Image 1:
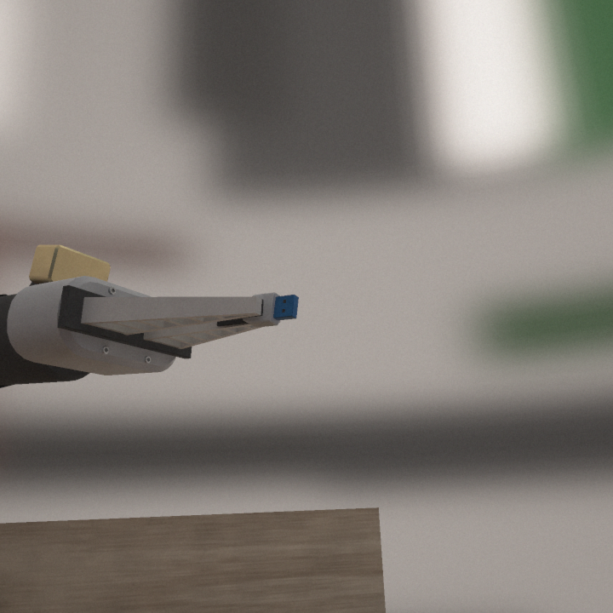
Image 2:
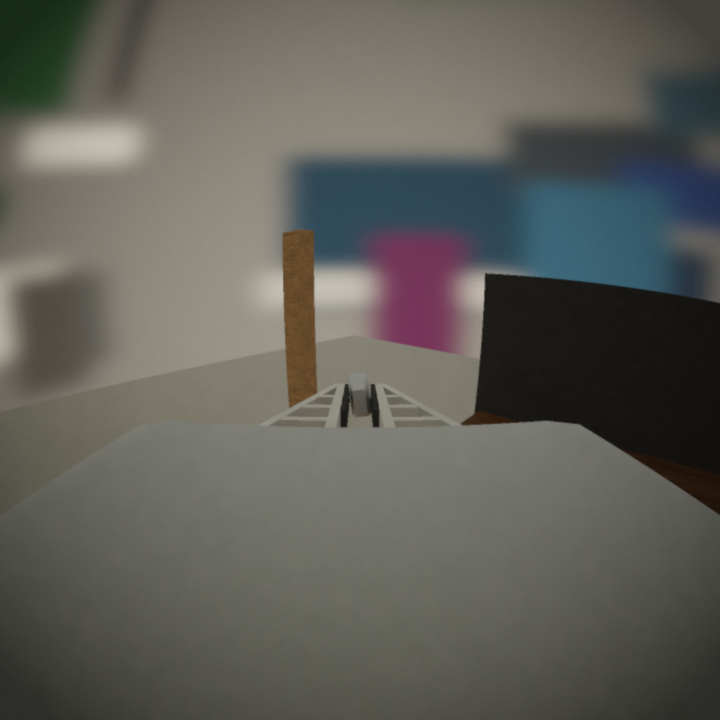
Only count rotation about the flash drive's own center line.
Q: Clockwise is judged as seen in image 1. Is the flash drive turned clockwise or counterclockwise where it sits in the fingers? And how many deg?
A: 7° clockwise
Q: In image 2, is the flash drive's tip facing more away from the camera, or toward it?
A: Away
